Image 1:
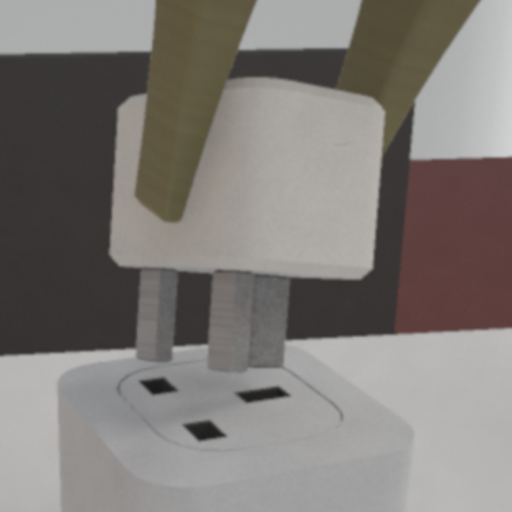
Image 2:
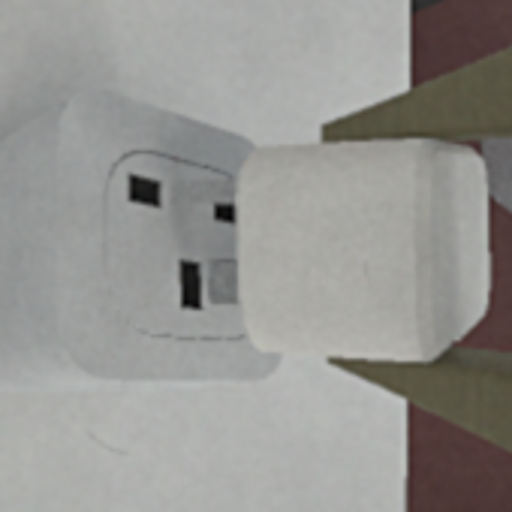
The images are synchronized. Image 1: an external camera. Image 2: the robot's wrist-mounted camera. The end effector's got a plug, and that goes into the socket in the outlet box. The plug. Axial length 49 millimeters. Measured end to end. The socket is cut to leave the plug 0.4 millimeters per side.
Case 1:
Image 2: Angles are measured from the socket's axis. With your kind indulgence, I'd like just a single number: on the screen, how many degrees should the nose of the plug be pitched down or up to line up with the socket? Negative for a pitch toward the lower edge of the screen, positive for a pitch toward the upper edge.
-14°
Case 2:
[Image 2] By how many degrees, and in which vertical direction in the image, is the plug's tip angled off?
14° up
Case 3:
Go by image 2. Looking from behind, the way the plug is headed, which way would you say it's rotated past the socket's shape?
Counterclockwise.
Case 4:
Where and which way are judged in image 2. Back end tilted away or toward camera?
away
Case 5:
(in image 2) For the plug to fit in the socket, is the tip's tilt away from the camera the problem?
No
